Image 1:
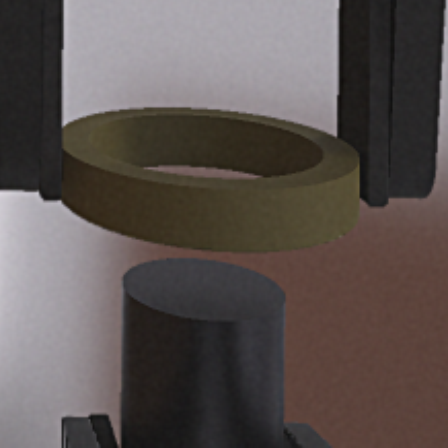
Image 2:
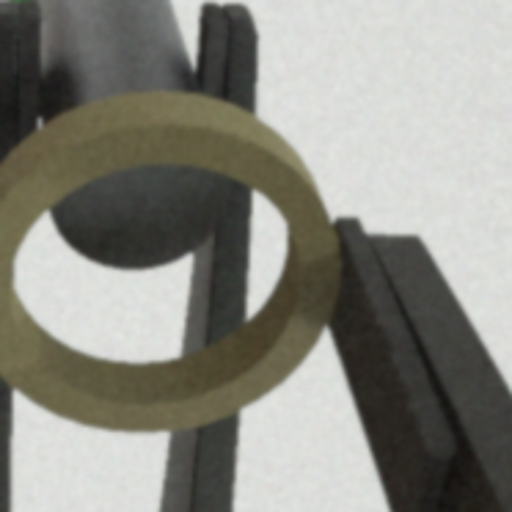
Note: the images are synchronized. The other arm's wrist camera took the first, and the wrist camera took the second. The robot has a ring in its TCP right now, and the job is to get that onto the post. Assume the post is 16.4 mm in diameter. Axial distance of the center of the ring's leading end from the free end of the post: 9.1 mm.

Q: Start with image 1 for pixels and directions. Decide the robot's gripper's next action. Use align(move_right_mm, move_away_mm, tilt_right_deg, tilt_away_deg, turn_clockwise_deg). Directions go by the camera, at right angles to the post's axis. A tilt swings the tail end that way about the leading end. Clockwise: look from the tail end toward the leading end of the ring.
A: align(0.0, 0.0, 0, 0, 0)
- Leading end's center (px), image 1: (203, 200)
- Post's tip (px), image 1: (202, 287)
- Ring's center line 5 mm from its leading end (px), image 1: (203, 151)
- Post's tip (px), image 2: (138, 195)
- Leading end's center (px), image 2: (149, 251)
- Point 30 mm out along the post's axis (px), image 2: (179, 414)
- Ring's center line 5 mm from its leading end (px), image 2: (155, 285)
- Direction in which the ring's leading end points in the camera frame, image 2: [0.00, -0.57, 0.82]
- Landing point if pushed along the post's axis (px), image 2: (138, 195)
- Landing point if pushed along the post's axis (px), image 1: (202, 287)
